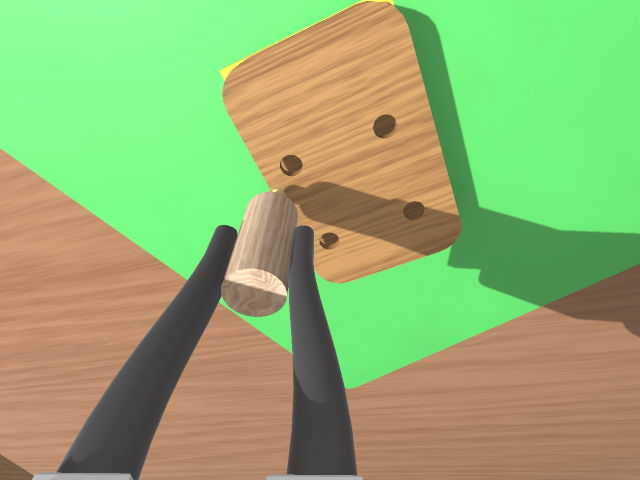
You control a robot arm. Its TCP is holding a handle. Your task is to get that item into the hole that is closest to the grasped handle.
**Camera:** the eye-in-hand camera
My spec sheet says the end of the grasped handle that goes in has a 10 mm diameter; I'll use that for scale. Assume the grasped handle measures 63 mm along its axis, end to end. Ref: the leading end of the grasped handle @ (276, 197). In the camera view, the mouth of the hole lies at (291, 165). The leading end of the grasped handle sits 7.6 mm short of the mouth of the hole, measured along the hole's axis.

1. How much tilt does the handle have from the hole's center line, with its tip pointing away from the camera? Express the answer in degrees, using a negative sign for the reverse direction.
-2.1
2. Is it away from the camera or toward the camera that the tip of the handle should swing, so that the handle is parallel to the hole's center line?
Away
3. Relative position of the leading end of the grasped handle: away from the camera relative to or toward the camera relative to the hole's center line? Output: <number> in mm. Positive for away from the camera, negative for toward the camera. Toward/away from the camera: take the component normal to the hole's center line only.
13.6
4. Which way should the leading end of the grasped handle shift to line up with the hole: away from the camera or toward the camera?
Toward
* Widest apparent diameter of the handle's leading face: 21 px
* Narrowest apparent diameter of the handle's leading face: 18 px
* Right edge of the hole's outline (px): (302, 168)
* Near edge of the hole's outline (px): (293, 155)
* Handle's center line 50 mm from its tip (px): (260, 267)
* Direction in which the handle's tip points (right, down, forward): [0.01, -0.56, 0.83]
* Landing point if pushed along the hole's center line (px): (277, 190)
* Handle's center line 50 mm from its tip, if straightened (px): (261, 263)
